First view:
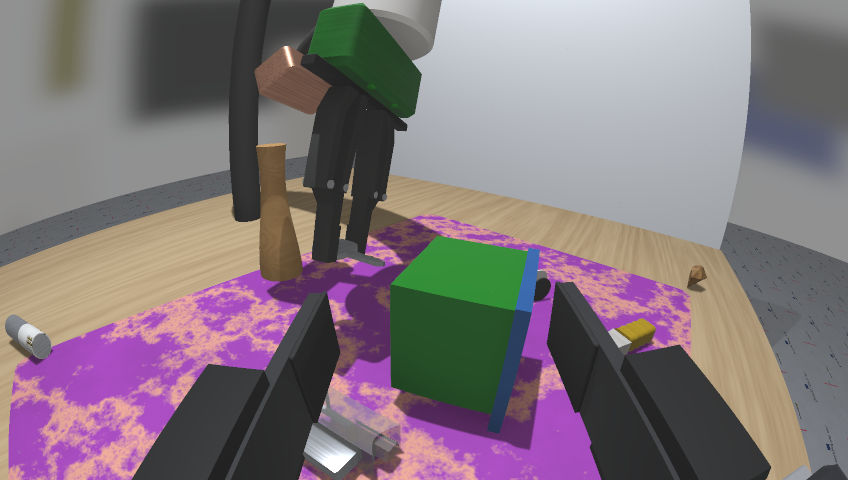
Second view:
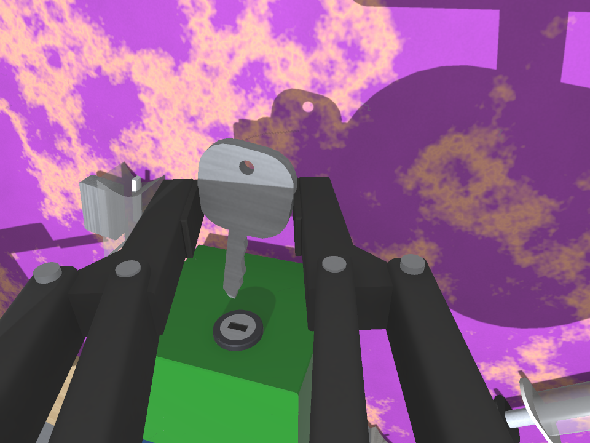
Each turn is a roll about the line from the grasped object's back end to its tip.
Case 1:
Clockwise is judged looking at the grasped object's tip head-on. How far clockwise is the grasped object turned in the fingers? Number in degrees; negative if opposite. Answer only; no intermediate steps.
-16

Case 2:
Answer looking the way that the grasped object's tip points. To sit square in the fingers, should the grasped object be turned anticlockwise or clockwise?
anticlockwise

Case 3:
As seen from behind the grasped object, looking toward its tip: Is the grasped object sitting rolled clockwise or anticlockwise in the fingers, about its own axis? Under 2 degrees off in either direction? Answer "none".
clockwise
